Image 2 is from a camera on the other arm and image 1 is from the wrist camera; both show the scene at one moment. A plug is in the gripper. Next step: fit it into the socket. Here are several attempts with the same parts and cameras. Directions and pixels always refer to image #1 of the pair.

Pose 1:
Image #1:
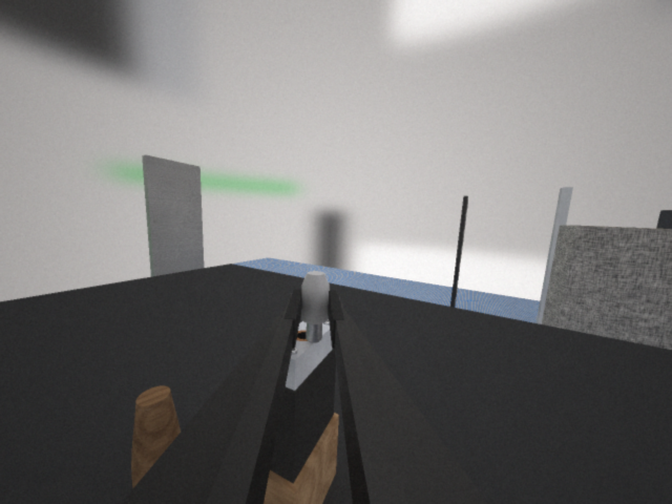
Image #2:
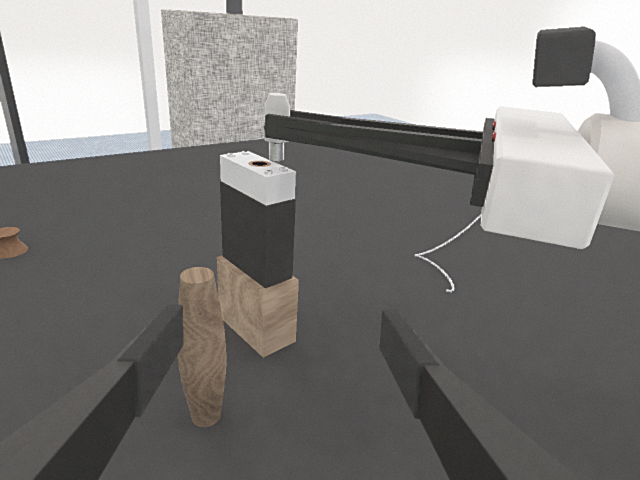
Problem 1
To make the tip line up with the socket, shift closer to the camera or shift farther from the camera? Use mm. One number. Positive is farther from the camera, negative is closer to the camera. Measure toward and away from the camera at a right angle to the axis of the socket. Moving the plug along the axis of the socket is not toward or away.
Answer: 9.0
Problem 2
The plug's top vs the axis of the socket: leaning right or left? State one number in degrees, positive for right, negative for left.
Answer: 0
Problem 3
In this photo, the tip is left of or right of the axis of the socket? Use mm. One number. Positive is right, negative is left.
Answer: 6.2
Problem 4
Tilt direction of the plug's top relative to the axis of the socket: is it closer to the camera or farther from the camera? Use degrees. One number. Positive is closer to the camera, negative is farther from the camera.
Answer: 0
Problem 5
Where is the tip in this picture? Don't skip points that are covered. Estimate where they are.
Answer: (314, 340)

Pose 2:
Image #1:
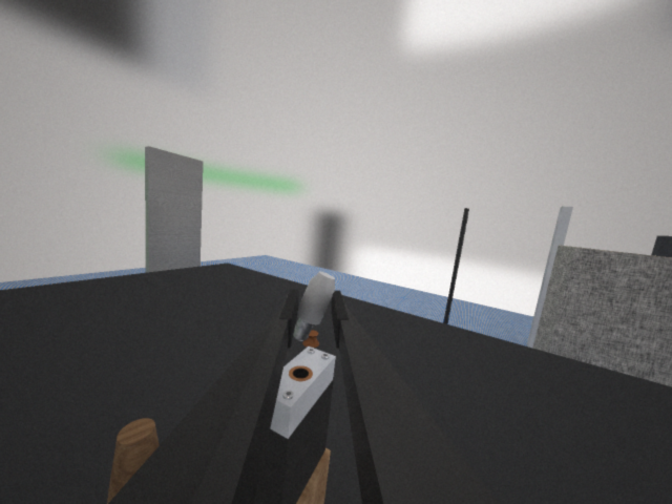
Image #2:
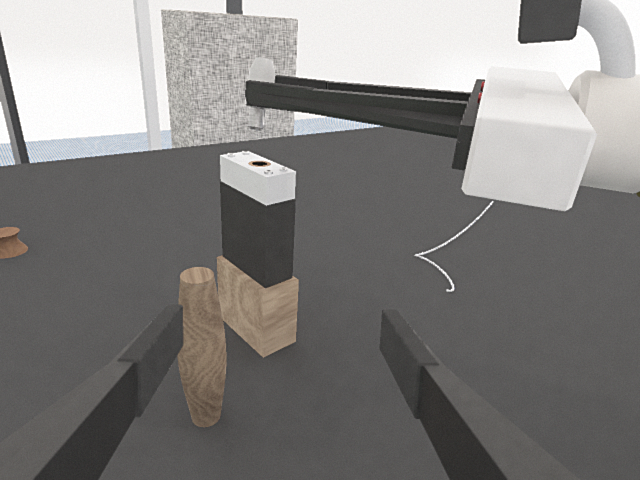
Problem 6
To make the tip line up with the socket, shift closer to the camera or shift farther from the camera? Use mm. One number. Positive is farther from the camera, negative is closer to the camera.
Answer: -1.7
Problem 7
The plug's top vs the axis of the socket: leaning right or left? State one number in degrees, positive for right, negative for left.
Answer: 18
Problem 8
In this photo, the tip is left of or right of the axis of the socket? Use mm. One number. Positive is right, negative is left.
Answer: -3.2
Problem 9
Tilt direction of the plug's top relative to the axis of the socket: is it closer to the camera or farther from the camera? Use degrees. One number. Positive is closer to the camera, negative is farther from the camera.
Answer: 0
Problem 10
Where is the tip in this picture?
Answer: (298, 337)

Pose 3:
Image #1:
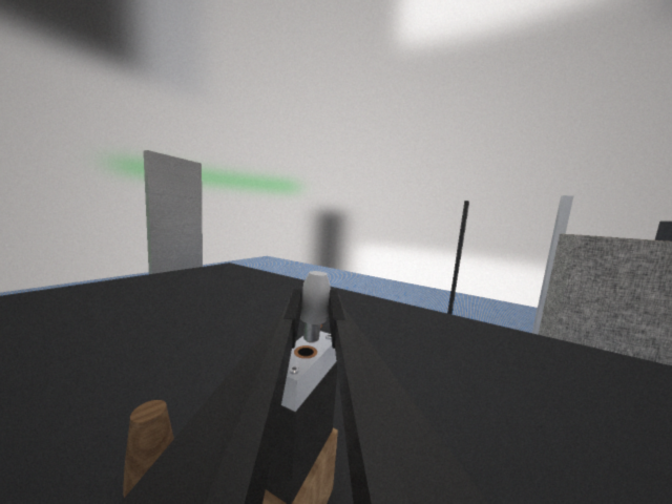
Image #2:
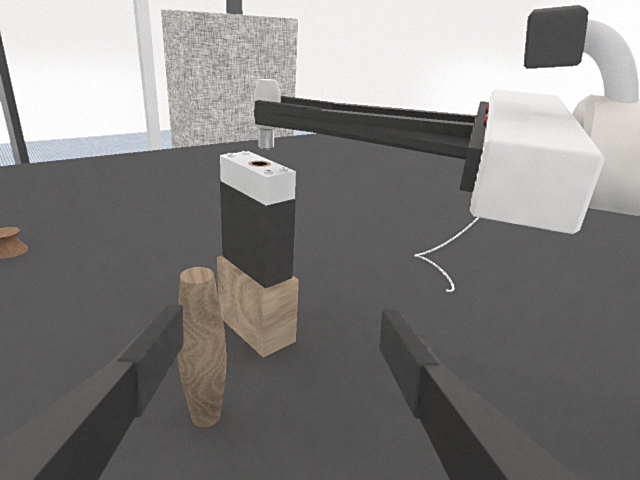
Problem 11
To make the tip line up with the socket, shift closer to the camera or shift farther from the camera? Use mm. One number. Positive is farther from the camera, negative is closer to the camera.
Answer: 3.1
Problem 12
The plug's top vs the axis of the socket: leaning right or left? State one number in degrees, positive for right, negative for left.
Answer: 2
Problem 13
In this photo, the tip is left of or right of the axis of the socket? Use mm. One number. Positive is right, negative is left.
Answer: 2.8
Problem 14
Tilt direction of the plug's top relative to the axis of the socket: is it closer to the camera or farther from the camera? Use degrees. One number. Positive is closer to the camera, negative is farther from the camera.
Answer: 0
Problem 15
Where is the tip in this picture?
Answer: (311, 340)

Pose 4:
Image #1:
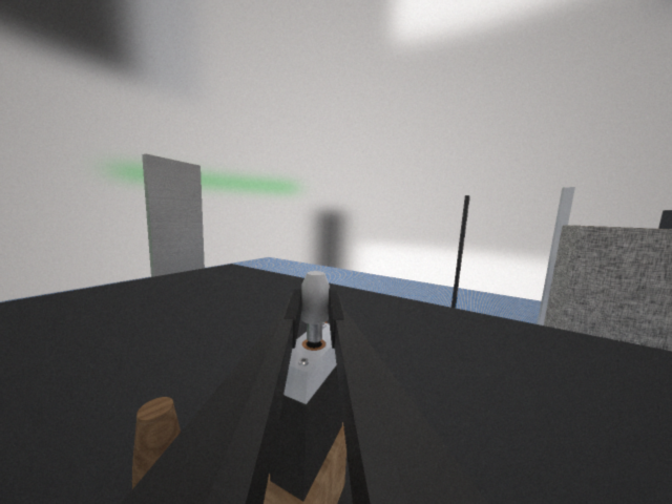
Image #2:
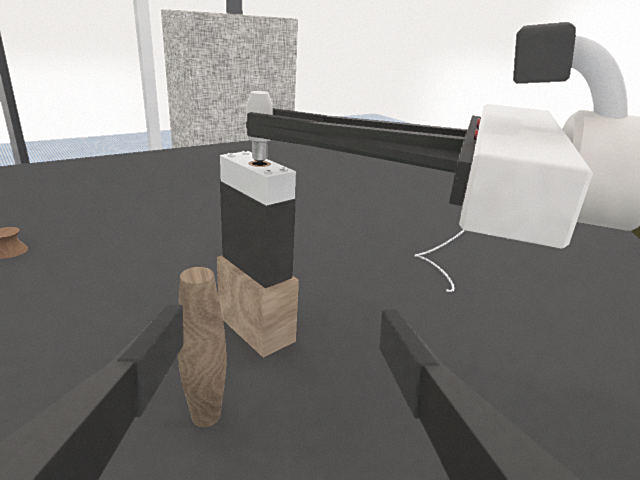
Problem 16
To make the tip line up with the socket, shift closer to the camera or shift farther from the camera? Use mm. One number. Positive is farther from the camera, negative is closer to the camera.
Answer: 0.0
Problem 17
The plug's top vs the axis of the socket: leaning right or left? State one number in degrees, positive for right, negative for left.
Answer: -1
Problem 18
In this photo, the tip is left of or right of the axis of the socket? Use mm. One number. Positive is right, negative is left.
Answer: 0.1
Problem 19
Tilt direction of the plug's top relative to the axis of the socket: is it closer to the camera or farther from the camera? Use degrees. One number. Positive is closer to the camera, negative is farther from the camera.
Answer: 0
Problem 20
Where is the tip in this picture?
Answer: (314, 340)
